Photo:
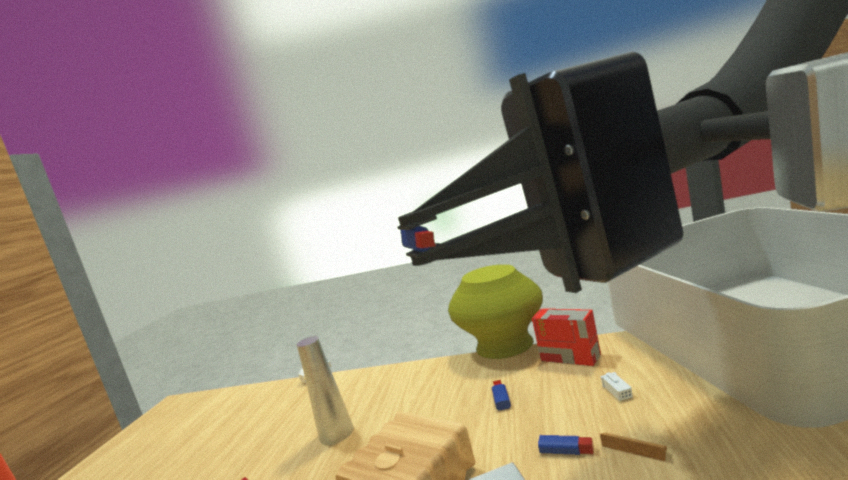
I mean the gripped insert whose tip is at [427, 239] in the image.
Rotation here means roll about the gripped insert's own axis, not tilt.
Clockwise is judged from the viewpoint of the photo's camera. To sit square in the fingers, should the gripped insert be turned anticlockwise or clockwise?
anticlockwise
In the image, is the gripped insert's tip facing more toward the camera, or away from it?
toward
